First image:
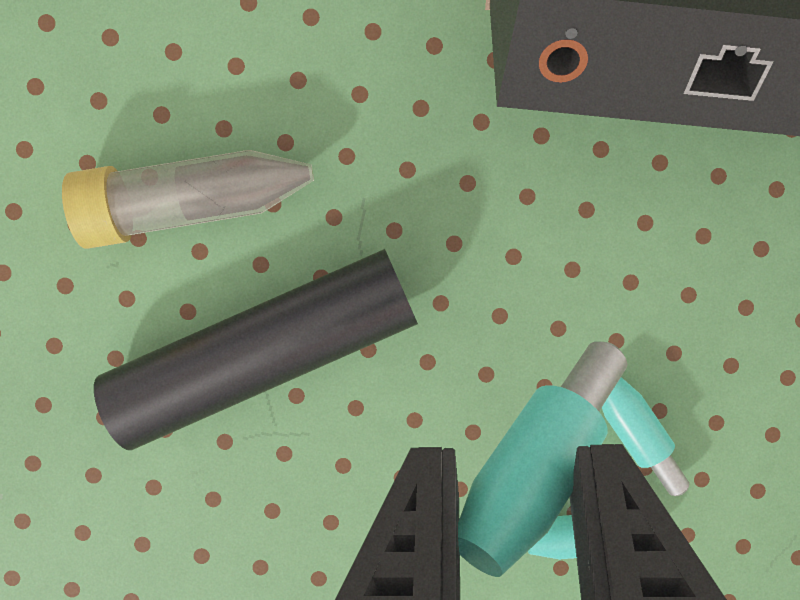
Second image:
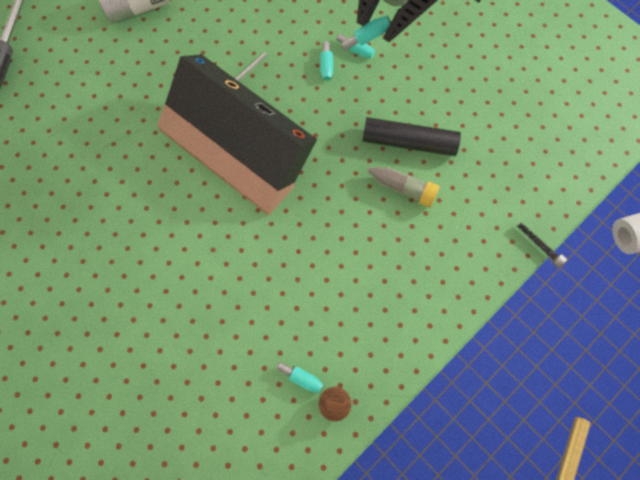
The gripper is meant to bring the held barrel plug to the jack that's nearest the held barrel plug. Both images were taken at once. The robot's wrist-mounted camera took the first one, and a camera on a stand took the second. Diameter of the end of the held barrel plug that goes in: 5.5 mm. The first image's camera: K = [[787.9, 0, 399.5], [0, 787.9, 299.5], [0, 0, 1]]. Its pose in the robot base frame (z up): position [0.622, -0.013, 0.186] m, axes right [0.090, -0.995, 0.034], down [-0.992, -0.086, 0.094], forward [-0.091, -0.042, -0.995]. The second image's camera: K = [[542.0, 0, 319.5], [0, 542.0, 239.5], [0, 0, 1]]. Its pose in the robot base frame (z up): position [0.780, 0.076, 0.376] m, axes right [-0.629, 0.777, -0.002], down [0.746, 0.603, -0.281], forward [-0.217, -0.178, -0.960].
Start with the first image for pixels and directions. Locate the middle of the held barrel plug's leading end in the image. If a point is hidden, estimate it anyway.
[609, 352]
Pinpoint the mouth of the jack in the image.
[563, 61]
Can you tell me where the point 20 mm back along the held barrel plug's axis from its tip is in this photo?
[533, 470]
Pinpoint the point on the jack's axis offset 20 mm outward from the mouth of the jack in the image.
[575, 129]
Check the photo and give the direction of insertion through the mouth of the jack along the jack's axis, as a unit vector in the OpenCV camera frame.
[0.04, -0.76, 0.65]
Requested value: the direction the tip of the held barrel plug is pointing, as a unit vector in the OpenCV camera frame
[0.58, -0.65, 0.49]
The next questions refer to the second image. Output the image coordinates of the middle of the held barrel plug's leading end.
[343, 46]
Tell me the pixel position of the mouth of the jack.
[298, 133]
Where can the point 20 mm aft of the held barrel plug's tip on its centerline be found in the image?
[371, 30]
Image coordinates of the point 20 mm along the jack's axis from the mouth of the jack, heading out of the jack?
[311, 108]
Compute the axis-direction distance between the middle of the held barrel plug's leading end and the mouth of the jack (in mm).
64.9
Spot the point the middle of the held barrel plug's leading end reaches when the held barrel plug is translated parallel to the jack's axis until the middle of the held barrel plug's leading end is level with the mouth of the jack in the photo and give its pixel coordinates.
[299, 133]
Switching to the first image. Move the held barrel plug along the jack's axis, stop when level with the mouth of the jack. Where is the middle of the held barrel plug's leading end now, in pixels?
[561, 68]
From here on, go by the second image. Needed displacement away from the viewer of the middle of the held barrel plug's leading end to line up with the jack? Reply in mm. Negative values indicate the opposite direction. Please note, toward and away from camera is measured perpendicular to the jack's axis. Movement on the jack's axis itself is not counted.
-1.4
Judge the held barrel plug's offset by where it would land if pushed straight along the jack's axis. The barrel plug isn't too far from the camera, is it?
Yes, it is.
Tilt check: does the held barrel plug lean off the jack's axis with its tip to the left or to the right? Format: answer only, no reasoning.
left
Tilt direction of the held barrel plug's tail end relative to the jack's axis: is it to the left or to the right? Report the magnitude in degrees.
32.7° right
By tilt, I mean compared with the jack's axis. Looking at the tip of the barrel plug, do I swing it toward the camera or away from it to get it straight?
Toward
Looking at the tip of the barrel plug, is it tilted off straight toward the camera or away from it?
Away
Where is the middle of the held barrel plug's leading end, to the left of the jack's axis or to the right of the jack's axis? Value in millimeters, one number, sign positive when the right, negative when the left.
0.5
